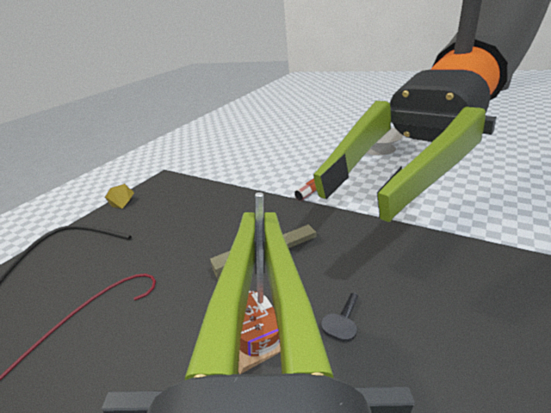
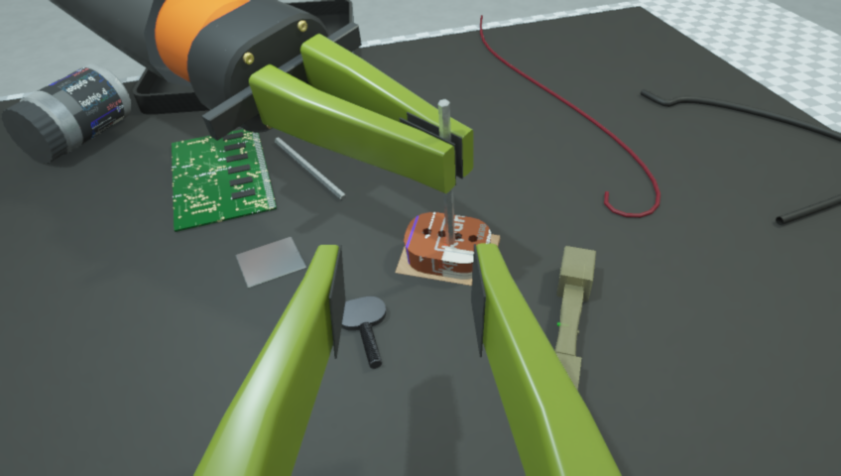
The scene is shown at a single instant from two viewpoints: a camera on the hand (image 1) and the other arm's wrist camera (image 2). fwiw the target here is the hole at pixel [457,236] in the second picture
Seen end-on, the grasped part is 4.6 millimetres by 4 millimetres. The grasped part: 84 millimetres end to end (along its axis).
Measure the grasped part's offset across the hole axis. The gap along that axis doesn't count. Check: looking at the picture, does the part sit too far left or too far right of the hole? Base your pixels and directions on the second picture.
Too far left
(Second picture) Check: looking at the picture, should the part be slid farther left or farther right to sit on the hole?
Farther right
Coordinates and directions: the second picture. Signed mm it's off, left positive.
3.5 mm
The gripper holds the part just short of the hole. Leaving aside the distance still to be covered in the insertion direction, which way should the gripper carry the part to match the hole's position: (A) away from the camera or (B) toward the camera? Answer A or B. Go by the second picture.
A
